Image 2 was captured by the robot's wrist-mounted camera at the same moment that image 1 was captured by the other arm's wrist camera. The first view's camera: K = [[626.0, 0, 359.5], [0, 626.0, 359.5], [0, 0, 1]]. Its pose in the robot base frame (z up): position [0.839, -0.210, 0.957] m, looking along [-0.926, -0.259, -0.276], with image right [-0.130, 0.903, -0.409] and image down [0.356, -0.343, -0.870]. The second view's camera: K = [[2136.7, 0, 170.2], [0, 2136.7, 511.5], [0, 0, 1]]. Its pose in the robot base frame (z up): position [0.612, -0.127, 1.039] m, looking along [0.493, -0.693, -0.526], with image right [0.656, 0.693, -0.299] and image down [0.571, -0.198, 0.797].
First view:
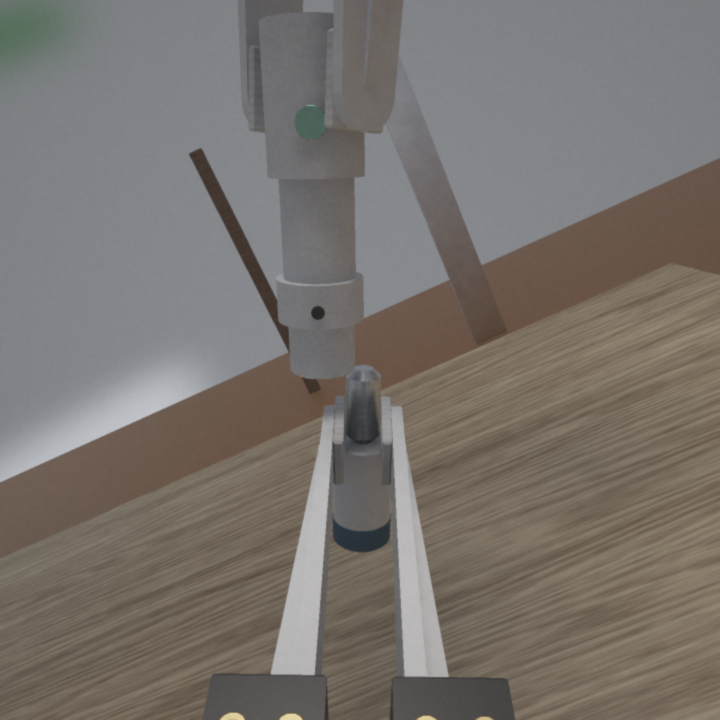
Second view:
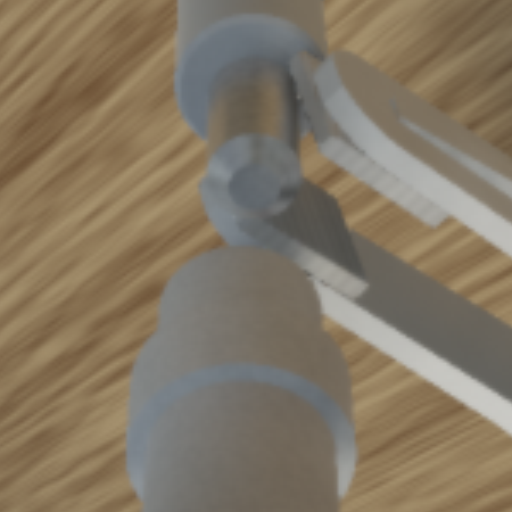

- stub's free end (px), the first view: (363, 368)
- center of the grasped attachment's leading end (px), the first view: (323, 368)
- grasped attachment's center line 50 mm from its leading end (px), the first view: (315, 144)
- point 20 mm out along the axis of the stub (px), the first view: (364, 288)
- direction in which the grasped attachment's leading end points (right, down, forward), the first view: [0.01, 0.95, 0.32]
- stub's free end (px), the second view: (254, 187)
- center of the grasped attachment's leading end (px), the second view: (240, 313)
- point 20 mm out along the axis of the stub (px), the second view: (256, 305)
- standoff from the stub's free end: 2.2 mm
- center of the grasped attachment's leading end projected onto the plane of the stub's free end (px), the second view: (240, 300)
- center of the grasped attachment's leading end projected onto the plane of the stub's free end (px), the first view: (323, 377)
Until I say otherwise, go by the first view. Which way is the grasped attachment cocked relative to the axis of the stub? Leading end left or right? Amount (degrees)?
right, 1 degree
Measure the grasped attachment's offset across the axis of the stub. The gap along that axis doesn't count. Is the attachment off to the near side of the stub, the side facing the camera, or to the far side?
near
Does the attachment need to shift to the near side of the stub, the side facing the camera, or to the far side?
far
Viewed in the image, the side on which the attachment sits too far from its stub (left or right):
Left
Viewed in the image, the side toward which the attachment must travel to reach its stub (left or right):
Right
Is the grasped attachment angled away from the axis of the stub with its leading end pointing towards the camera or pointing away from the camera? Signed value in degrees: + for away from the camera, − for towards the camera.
+1
